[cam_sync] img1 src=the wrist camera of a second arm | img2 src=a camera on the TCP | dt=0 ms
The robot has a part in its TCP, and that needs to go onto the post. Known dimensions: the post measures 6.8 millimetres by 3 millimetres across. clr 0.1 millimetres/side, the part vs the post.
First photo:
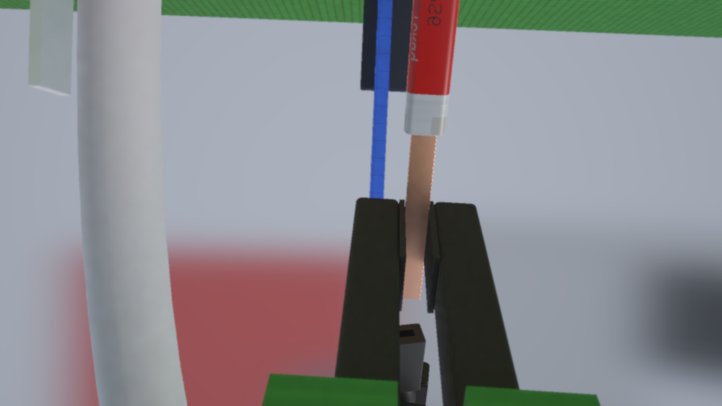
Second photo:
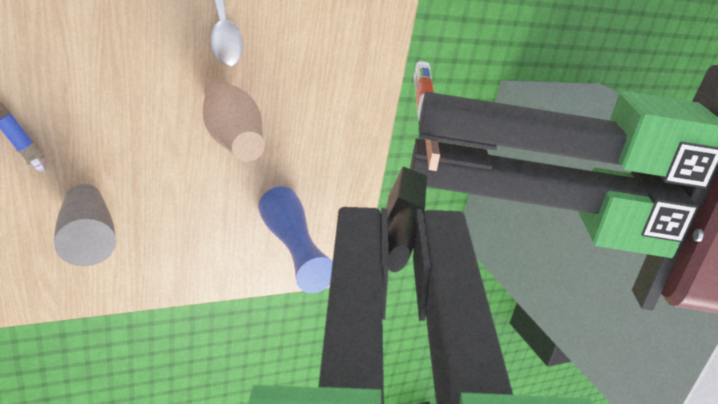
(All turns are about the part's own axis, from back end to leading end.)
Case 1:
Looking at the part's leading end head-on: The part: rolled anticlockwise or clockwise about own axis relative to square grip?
Anticlockwise
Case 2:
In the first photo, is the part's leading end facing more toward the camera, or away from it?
Toward
